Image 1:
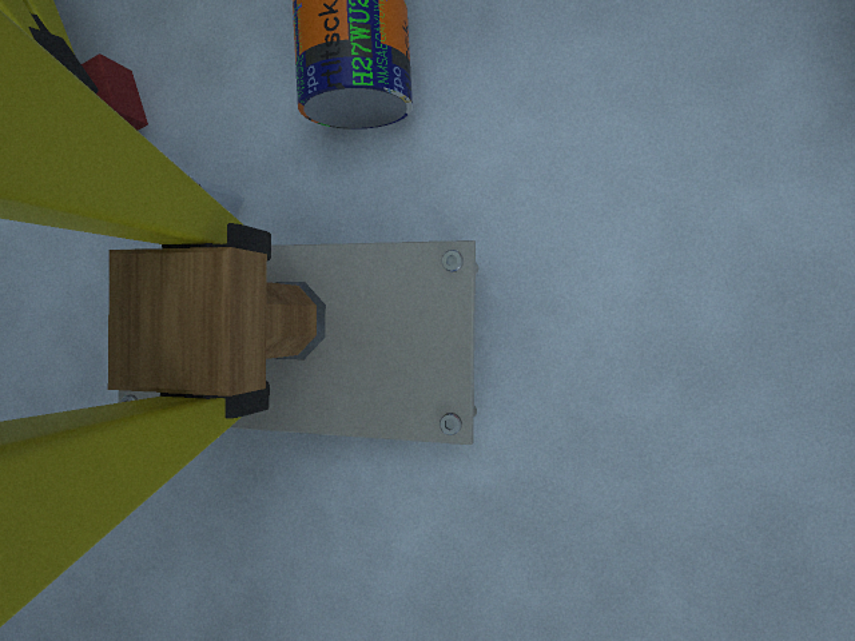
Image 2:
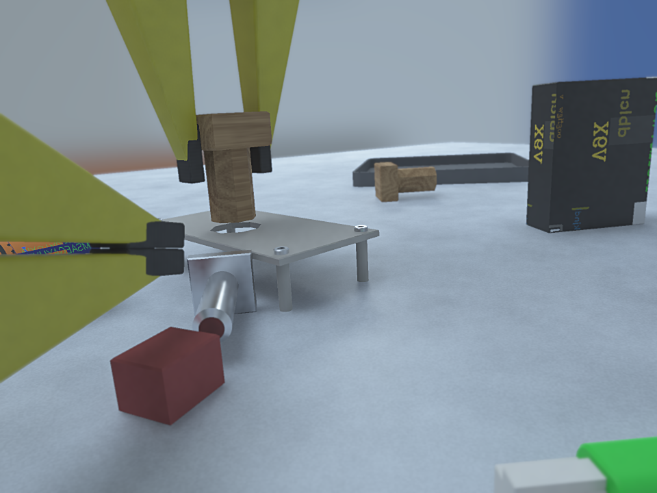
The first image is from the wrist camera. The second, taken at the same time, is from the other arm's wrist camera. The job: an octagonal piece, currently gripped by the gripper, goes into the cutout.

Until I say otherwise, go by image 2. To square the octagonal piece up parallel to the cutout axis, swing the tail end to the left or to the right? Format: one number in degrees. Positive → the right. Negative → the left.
0

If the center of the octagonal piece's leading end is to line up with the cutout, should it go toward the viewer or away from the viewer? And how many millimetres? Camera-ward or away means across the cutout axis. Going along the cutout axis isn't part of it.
Toward, 0.6 mm
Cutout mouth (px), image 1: [290, 320]
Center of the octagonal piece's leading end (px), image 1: [285, 320]
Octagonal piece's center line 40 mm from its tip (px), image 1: [189, 320]
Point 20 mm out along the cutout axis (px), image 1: [250, 320]
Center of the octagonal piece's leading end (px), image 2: [234, 218]
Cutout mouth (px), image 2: [236, 227]
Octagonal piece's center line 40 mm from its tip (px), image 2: [225, 131]
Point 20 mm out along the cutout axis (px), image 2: [231, 184]
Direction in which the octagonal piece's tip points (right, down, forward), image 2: [0.05, 0.97, 0.25]
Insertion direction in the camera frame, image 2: [0.06, 0.97, 0.25]
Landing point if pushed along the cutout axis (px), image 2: [234, 227]
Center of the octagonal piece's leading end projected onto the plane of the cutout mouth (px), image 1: [292, 320]
